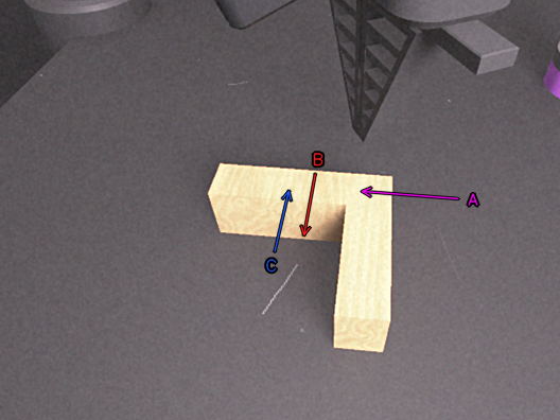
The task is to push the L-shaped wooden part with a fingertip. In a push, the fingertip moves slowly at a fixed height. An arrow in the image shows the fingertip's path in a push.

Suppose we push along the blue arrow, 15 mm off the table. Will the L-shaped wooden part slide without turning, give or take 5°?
No
